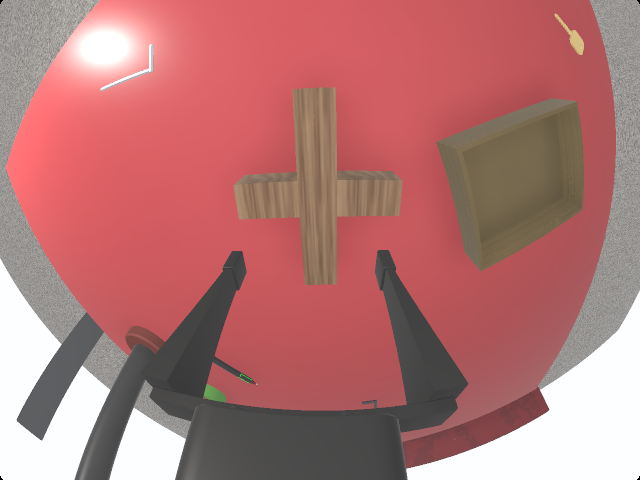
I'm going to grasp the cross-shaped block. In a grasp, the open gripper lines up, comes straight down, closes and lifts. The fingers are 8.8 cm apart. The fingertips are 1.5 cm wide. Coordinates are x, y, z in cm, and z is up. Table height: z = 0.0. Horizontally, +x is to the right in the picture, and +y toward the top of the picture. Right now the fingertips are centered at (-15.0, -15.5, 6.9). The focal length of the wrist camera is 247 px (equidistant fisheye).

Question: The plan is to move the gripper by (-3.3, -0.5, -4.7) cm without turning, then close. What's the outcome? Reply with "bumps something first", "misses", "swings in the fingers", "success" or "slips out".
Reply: bumps something first

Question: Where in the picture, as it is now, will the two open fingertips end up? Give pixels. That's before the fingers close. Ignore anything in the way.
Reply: (224, 235) and (325, 234)

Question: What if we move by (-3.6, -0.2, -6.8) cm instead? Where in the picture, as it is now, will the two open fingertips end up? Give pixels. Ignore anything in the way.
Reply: (229, 222) and (322, 221)

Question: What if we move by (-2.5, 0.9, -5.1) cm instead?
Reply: (232, 219) and (335, 217)

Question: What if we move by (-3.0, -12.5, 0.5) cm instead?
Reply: (239, 365) and (326, 370)

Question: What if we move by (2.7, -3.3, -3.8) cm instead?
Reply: (292, 269) and (393, 268)
